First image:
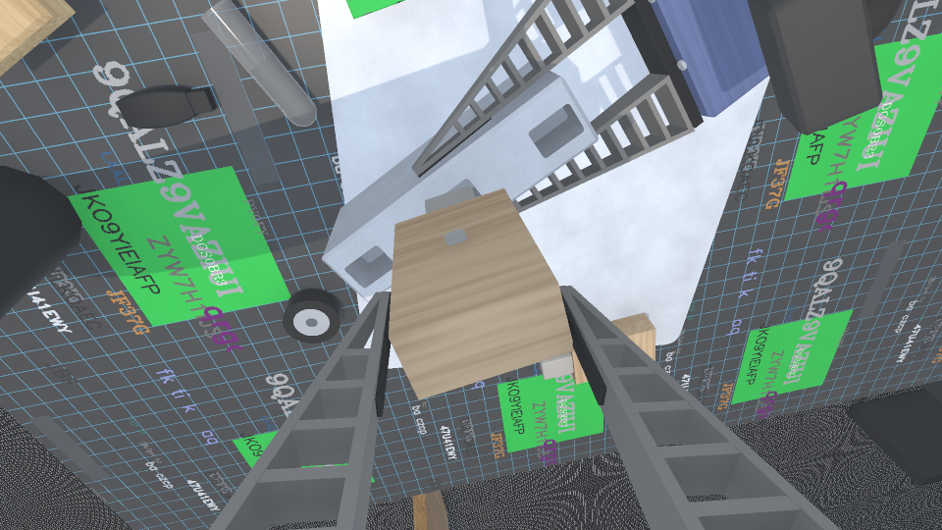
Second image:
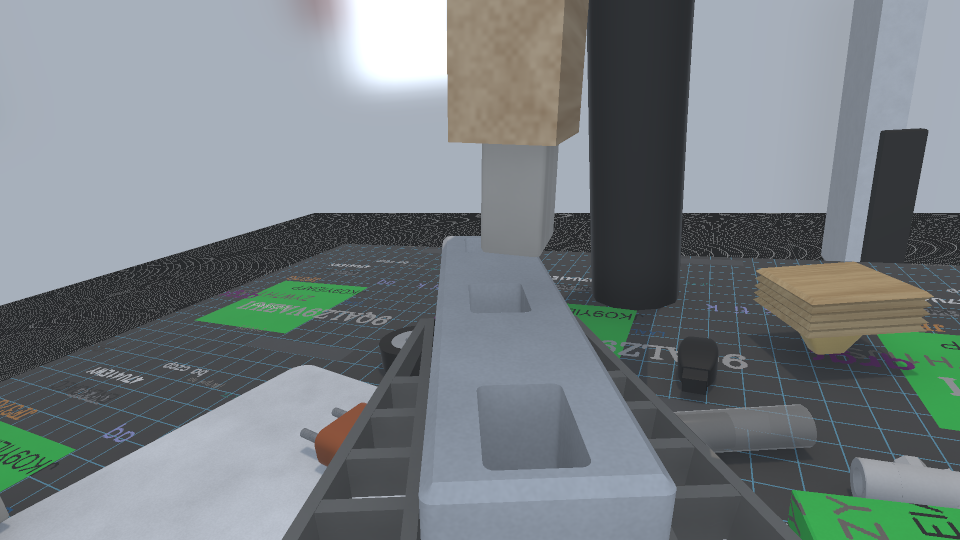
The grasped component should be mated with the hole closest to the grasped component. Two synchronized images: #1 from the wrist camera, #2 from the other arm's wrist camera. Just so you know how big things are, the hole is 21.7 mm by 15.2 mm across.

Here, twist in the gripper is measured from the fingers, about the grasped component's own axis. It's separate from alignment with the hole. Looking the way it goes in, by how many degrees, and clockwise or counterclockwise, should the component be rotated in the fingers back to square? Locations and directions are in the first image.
It should be rotated 17° clockwise back to square.
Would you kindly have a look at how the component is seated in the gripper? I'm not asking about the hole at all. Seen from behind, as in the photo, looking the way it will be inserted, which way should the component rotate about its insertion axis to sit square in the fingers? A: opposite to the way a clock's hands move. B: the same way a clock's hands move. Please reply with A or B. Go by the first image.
B
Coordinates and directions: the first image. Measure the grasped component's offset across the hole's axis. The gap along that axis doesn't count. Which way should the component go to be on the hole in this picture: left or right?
right
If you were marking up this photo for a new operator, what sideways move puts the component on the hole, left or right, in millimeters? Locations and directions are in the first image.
Right, 3.0 mm
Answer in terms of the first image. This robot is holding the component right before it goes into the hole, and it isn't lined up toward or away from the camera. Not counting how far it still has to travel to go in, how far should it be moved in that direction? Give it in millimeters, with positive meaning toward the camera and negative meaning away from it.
-4.5 mm
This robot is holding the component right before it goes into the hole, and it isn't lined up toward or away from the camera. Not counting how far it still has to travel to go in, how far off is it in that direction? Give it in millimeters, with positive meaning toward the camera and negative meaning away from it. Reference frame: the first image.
+4.5 mm
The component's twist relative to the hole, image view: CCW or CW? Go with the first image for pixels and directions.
CW
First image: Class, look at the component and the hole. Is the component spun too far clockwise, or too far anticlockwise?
clockwise
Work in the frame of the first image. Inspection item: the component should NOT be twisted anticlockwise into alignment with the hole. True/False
False
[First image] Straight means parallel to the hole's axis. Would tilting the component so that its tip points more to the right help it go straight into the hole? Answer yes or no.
yes
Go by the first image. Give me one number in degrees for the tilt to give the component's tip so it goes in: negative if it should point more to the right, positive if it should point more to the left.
-2°
